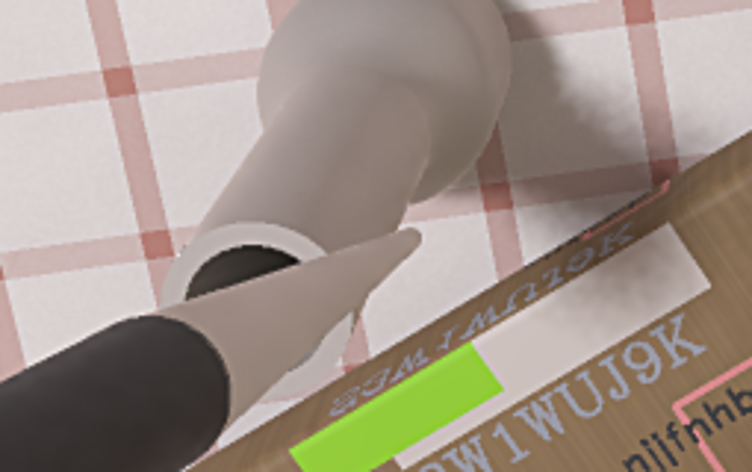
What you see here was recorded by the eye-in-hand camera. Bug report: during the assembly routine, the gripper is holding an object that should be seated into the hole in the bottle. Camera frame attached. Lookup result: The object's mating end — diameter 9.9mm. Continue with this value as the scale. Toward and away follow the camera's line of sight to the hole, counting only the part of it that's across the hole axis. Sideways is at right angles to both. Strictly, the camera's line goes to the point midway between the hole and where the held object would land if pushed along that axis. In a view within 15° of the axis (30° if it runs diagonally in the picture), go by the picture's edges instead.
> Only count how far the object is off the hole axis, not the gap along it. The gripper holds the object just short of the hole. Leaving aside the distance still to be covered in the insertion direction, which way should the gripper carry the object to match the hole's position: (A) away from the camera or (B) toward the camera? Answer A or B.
A
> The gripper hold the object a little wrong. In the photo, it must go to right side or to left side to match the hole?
Left side
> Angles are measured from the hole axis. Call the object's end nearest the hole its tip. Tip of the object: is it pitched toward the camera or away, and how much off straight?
Away, 2.9°
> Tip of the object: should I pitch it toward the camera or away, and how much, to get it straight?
Toward, 2.9°
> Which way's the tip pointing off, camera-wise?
Away from the camera.
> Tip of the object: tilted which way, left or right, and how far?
12.8° to the right
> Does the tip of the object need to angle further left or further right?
Further left
